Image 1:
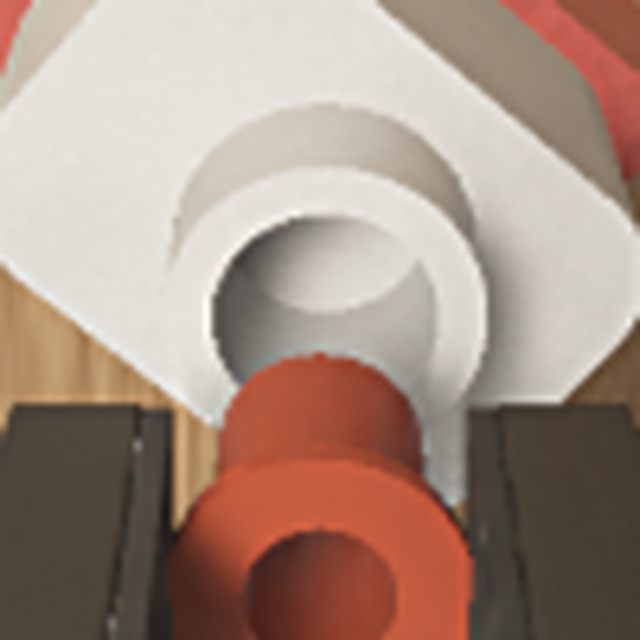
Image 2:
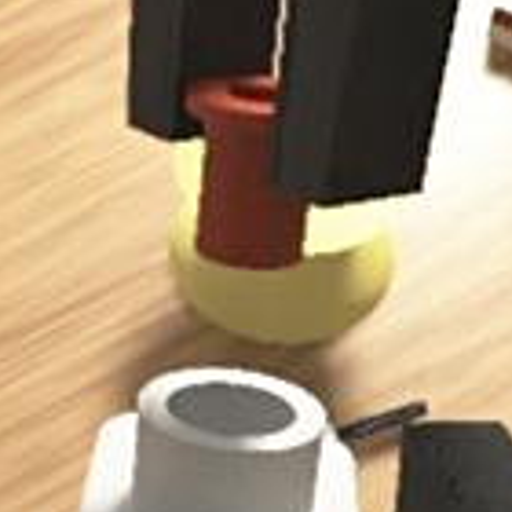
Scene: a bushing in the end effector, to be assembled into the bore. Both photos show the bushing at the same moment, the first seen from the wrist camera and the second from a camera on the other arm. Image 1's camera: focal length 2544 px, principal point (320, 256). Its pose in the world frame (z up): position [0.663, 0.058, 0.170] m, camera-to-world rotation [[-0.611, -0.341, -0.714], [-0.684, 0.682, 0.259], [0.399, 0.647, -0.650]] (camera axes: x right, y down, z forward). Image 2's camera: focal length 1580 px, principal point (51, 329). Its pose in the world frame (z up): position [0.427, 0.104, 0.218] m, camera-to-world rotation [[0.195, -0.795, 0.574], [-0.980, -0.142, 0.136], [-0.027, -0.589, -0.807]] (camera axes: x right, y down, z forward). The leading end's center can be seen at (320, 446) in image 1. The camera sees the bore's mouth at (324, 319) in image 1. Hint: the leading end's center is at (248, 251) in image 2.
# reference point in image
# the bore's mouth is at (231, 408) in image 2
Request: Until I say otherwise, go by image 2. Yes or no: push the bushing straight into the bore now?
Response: Yes. It's lined up and straight, so slide it straight in.

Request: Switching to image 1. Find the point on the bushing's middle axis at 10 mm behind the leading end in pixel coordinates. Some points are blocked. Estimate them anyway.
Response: (320, 523)

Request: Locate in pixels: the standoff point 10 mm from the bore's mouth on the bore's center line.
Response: (324, 381)

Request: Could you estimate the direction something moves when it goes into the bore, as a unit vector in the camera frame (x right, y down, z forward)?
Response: [0.00, -0.39, 0.92]

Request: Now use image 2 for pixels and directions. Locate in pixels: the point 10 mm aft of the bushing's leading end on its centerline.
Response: (257, 168)

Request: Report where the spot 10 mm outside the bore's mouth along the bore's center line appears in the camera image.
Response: (239, 332)

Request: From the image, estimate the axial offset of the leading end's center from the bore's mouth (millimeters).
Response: 20.1

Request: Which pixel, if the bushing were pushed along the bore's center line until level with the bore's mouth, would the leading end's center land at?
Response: (231, 406)

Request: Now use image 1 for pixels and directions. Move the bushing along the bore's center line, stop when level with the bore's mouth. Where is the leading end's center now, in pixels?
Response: (320, 315)
